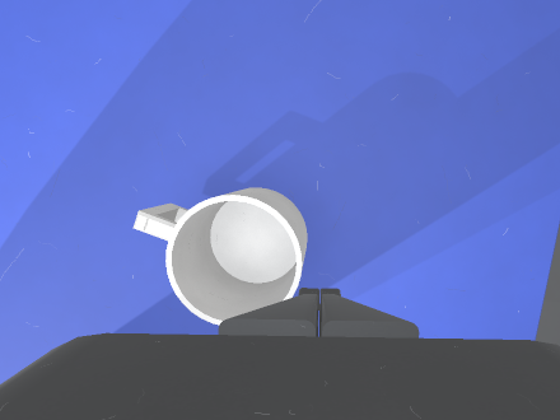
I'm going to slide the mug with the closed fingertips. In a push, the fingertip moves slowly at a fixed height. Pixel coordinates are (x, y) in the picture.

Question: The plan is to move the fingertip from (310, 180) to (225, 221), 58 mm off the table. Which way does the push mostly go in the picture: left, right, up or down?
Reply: left

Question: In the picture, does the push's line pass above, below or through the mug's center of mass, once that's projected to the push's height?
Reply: Above it

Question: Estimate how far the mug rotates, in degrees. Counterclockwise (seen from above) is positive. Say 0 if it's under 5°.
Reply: 31
